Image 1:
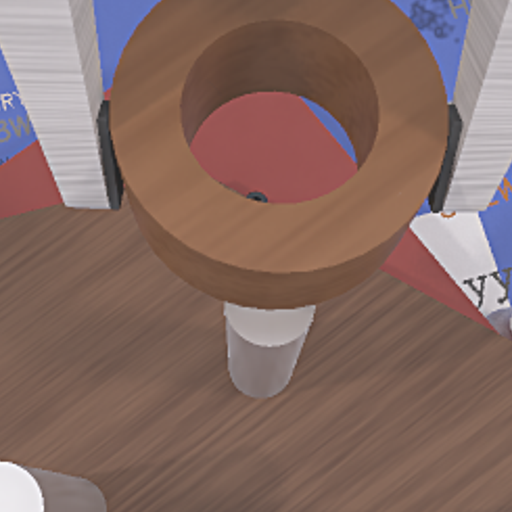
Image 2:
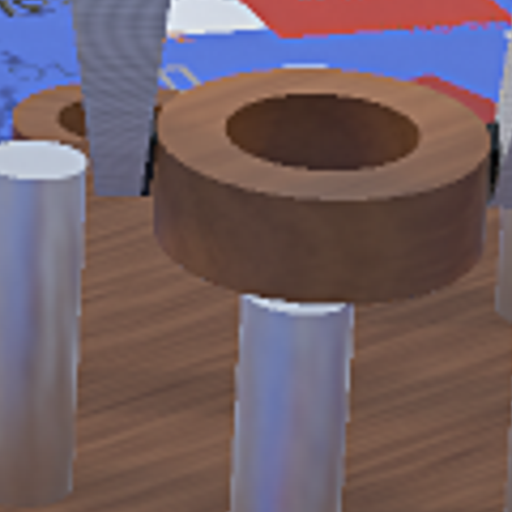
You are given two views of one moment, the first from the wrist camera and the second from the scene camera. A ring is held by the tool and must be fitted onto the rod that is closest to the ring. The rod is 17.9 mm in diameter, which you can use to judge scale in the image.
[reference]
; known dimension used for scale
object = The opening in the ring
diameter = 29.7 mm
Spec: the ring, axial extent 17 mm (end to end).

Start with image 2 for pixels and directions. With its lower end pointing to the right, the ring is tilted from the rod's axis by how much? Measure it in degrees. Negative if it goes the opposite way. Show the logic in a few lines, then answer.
Lower end at (318, 234)
10 mm back along its center line: (320, 174)
If it were straight, that would be at (322, 174)
The difference has a component of 1.3 px to the left
At about 6.6 px/mm, that's 1.3 / 6.6 = 0.2 mm
Its rear end leans asin(0.2 / 10) = 1° that way, so its lower end points to the right
Answer: 1

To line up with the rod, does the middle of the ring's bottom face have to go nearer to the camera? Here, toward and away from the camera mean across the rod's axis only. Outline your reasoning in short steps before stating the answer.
Image 2: lower end at (318, 234), rod at (298, 290)
Image 1: lower end at (272, 169), rod at (269, 301)
Let g be the gap along the axis, d the offset away from image 2's camera, and s the offset to the right in image 2
s ≈ 2.5 mm
In image 2 it looks 8.8 mm out along the axis: 0.92 g + 0.4 d = 8.8
In image 1 it looks 22.3 mm out along the axis: 0.3 g - 0.95 d - 0.02 s = 22.3
Solving: g = 17.4 mm, d = -18.0 mm
Answer: No
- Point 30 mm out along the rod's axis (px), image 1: (278, 242)
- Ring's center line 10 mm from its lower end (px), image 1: (276, 137)
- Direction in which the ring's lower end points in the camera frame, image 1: [-0.03, 0.15, 0.99]
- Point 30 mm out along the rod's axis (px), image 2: (309, 114)
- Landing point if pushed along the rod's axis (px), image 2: (311, 338)
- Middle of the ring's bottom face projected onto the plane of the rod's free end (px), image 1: (268, 213)
